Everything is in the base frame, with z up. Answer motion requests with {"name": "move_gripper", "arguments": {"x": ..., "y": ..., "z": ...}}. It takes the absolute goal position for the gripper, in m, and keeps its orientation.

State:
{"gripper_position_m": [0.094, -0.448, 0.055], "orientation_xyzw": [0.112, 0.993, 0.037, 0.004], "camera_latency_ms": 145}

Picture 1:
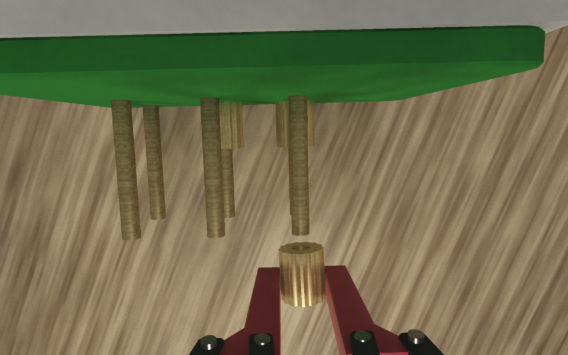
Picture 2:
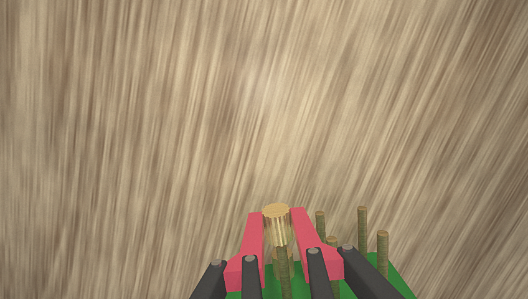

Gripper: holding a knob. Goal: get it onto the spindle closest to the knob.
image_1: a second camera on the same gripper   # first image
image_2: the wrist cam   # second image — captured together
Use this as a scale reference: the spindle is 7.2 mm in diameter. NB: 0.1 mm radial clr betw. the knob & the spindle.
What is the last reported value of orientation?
[0.112, 0.993, 0.037, 0.004]
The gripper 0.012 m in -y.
{"name": "move_gripper", "arguments": {"x": 0.094, "y": -0.460, "z": 0.055}}
